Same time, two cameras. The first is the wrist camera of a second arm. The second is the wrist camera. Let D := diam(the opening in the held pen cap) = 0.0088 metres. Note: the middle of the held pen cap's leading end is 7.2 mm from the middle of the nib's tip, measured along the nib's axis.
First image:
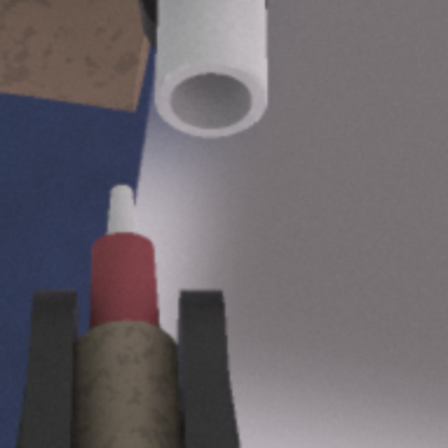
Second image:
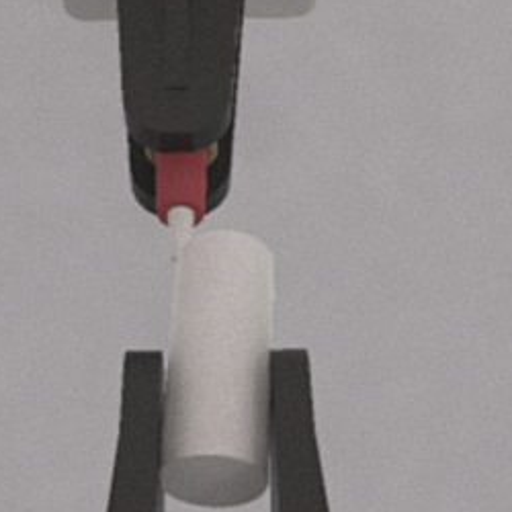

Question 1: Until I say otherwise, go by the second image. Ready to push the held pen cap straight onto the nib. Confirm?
No. Tilt the held pen cap's tail end 3.3° right and 3.7° to the far side, pivoting on its leading end. Move the held pen cap 0.006 m left and 0.010 m to the far side. Then slide it straight on.
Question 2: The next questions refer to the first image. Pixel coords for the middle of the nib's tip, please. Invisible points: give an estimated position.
x=121, y=191
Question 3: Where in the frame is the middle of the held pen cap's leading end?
x=211, y=101
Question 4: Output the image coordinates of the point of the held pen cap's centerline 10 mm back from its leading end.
x=211, y=35
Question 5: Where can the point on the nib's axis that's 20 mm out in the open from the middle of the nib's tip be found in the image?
x=118, y=50
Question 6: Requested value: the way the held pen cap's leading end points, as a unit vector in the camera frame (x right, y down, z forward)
[-0.06, 0.81, -0.58]
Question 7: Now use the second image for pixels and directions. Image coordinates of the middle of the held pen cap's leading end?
x=225, y=260
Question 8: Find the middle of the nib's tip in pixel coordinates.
x=180, y=259
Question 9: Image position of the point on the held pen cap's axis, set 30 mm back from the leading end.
x=213, y=471
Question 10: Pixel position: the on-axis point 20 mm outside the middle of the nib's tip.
x=179, y=388
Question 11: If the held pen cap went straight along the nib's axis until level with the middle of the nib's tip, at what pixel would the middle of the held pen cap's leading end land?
x=224, y=214
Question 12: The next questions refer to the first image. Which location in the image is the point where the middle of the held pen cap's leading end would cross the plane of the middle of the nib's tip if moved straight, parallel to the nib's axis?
x=214, y=155
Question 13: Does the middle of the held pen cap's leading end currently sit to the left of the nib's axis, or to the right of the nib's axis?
Right
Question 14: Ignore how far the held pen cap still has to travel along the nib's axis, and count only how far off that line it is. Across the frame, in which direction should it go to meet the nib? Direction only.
left
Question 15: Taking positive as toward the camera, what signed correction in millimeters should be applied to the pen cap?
-5 mm
